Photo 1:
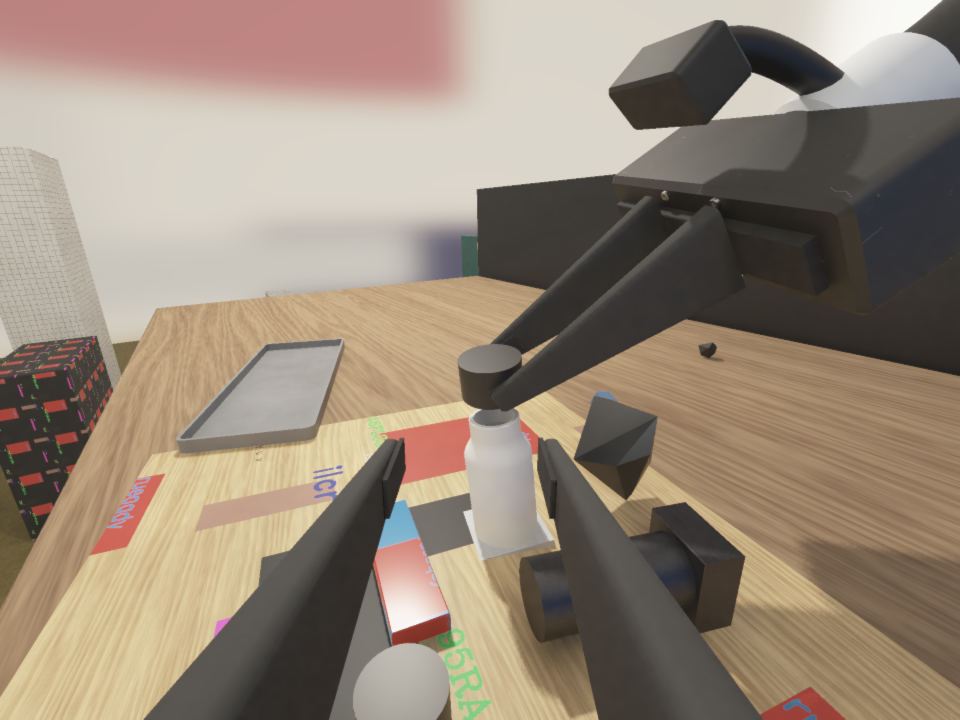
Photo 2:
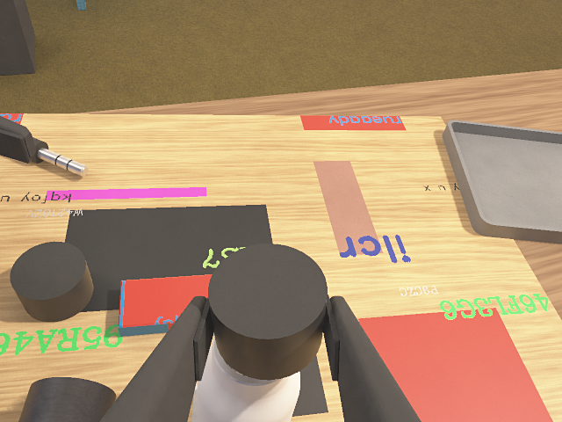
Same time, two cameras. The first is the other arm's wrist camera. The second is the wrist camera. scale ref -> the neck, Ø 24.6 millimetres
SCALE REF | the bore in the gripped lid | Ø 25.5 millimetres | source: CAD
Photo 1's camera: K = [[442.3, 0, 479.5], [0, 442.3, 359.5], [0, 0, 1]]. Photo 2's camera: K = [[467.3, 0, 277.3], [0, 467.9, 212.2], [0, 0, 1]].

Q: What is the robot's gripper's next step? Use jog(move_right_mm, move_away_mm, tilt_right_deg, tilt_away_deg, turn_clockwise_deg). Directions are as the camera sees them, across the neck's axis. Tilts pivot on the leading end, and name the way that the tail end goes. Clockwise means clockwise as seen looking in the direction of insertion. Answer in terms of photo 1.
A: jog(-0.6, -3.3, -1, 7, 0)
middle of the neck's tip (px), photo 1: [493, 415]
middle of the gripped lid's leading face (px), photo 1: [492, 393]
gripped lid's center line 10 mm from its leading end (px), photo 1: [491, 375]
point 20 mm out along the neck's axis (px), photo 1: [489, 377]
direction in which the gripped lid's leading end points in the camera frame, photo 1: [0.09, 0.89, 0.44]
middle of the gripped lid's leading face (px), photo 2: [268, 330]
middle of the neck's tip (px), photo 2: [254, 345]
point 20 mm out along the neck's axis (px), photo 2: [260, 305]
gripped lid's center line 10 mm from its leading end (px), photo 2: [268, 308]
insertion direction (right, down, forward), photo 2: [-0.12, 0.72, 0.68]
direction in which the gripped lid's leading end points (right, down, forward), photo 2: [0.00, 0.73, 0.68]
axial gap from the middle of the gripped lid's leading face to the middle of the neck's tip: 10.4 mm
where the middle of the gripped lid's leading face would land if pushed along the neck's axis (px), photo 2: [265, 349]
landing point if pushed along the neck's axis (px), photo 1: [494, 412]
